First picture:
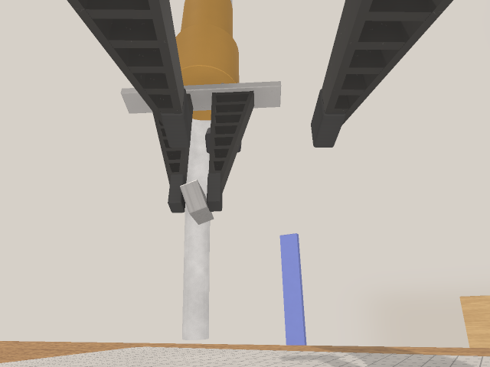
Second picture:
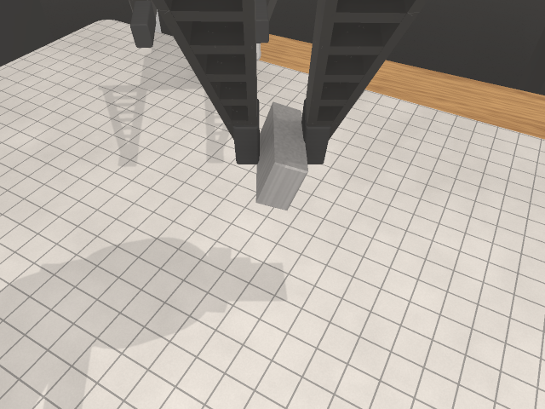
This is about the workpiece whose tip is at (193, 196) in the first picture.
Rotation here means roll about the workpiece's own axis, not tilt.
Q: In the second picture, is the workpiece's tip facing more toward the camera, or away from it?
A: Away

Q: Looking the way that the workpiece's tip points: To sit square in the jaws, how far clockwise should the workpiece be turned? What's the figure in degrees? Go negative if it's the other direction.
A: -19
